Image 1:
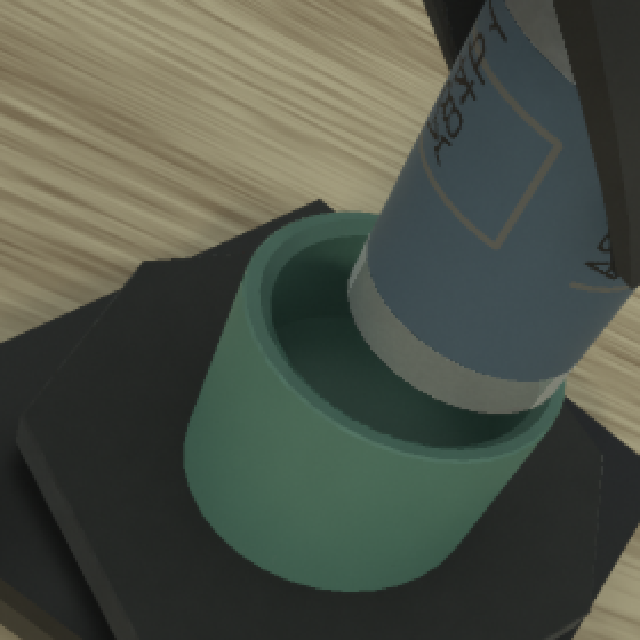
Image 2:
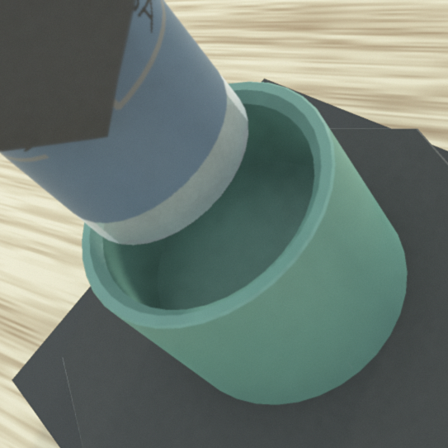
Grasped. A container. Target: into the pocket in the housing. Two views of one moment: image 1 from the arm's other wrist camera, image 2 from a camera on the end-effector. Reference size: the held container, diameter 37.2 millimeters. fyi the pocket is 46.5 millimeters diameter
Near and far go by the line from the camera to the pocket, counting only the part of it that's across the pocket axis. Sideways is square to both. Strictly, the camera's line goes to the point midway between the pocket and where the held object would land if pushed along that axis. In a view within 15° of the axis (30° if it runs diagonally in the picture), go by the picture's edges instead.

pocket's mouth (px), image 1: (421, 326)
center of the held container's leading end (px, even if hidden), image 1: (458, 329)
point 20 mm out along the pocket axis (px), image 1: (469, 242)
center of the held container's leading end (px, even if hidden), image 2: (166, 165)
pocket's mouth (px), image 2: (194, 195)
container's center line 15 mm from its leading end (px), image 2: (122, 120)
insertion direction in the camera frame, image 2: [0.58, 0.48, 0.66]
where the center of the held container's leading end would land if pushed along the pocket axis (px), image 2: (180, 180)
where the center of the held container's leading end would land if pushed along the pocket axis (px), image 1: (445, 351)

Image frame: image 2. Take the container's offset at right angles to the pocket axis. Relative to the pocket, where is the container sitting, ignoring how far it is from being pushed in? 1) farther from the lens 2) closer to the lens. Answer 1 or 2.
1

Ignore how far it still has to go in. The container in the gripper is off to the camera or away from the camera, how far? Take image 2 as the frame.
Away from the camera, 5.9 mm.

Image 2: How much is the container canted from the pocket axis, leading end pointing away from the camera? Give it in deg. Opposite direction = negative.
-1

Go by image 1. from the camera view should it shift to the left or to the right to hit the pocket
to the left

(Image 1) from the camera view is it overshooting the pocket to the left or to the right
to the right
